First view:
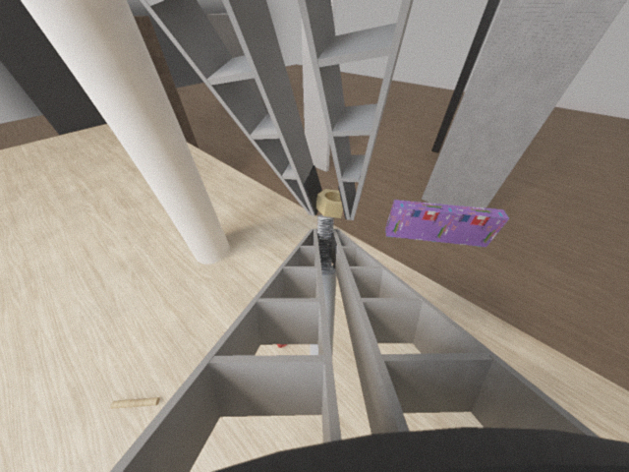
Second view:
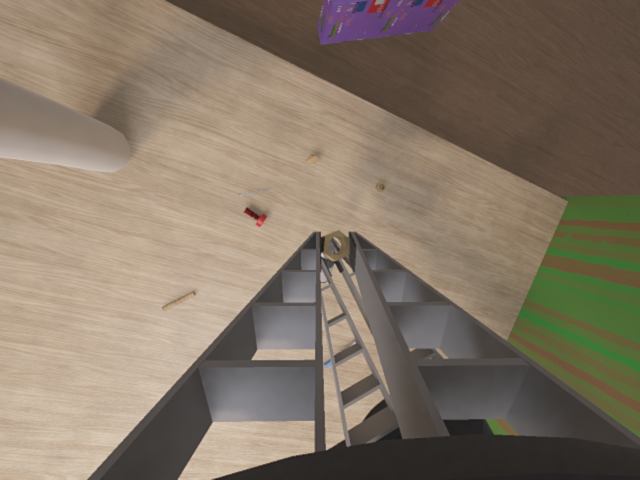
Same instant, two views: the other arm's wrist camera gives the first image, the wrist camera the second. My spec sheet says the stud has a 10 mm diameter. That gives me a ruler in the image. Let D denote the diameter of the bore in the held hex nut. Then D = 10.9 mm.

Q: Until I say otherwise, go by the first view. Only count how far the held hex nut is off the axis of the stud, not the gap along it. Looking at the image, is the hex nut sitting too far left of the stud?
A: No
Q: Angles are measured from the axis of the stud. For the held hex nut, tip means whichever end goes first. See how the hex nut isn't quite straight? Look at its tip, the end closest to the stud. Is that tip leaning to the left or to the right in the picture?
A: Left
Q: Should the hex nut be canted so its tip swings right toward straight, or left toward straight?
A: Right
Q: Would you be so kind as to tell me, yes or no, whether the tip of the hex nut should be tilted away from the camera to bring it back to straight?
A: No
